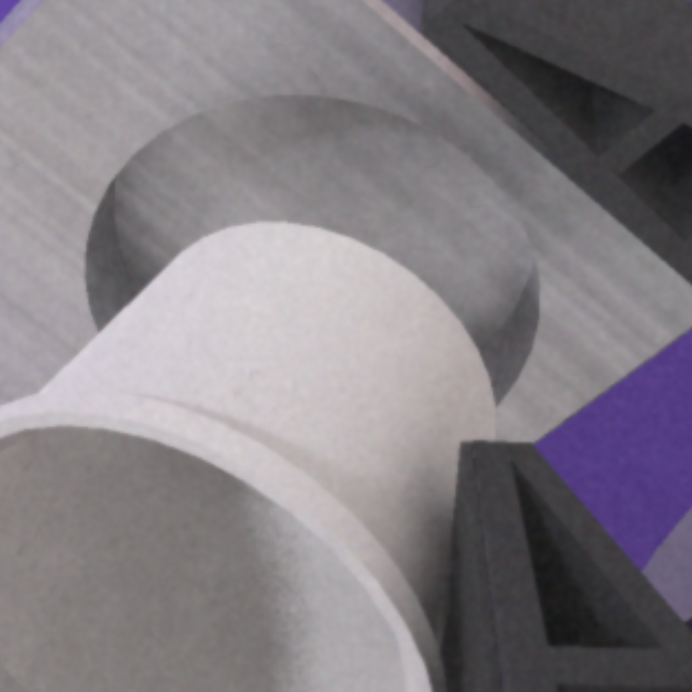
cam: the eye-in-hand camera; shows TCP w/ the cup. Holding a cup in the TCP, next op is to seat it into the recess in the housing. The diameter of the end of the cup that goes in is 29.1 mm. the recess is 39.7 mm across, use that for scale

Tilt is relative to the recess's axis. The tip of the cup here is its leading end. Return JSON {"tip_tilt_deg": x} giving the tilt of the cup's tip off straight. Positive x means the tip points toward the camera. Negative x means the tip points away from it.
{"tip_tilt_deg": 2}
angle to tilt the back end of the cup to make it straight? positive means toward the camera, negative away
+2°
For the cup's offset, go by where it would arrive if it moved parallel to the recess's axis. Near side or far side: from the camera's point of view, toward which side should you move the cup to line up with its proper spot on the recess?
Far side
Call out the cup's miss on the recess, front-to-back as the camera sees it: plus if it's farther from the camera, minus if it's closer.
-1.4 mm
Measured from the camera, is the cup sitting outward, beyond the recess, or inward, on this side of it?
Inward
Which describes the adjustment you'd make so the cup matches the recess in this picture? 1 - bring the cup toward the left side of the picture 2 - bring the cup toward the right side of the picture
1
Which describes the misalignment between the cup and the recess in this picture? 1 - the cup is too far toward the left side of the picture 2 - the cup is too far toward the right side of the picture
2
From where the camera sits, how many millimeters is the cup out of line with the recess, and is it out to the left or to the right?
1.7 mm, to the right
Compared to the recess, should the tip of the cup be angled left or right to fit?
Left.
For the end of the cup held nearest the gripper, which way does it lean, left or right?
left
